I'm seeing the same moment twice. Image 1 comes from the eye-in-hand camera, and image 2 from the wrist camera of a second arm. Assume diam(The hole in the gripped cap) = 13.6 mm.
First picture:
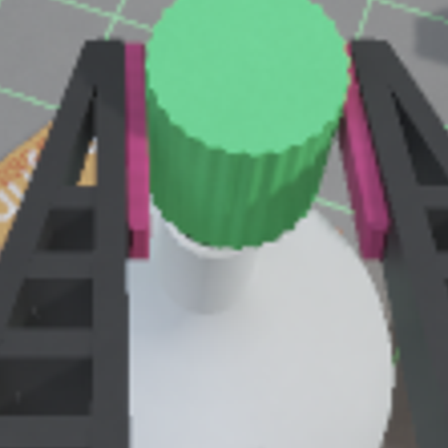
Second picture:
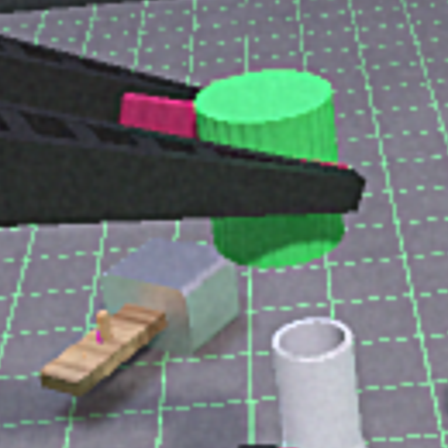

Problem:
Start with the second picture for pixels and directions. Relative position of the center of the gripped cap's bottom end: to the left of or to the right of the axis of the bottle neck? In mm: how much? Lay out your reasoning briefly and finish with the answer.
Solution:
Bottom at [279, 236], bottle neck at [311, 338]
Gap along the axis ≈ 19.0 mm
Pushed straight on, it lands at [291, 346]
Its miss has a component of 21.0 px left
Scale that way ≈ 6.46 px/mm
Offset = 21.0 / 6.46 = 3.3 mm
So: left, 3.3 mm

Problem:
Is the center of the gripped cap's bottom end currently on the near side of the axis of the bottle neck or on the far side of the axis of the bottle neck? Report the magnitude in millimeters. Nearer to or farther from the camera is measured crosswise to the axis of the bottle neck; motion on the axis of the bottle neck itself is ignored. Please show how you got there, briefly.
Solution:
The second picture: bottom at [279, 236], bottle neck at [311, 338]
The first picture: bottom at [231, 165], bottle neck at [213, 207]
Let g be the gap along the axis, d the offset away from the second picture's camera, and s the offset to the right in the second picture
s ≈ -3.2 mm
In the second picture it looks 15.4 mm out along the axis: 0.86 g + 0.51 d = 15.4
In the first picture it looks 1.2 mm across the axis (right is positive): -0.98 d + 0.18 s = 1.2
Solving: g = 19.0 mm, d = -1.8 mm
So: near side, 1.8 mm

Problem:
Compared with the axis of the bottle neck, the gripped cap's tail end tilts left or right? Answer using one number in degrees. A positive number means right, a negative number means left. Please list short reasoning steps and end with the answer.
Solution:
Bottom at [279, 236]
20 mm back along its center line: [264, 110]
If it were straight, that would be at [265, 110]
The difference has a component of 0.3 px left
At about 7.13 px/mm, that's 0.3 / 7.13 = 0.0 mm
Its tail end leans asin(0.0 / 20) = 0° that way
So: 0

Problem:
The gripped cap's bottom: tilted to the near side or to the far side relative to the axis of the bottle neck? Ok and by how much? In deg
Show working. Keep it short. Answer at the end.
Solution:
If it were straight, the gripped cap would be seen about 63° from end-on
It's seen about 63° from end-on
Its tail end leans 63 - 63 = 0°
So: 0°

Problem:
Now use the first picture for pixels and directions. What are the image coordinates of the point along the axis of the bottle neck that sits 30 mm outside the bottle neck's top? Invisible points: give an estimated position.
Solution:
[231, 85]

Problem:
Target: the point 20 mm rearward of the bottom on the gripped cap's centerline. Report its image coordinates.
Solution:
[245, 74]

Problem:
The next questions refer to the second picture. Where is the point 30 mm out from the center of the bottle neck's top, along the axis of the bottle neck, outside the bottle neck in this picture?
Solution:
[293, 161]

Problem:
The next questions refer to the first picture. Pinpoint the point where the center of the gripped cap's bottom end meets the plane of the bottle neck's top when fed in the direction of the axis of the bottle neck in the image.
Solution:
[219, 236]

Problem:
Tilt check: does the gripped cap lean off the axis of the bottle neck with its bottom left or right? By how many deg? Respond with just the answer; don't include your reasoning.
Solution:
0°
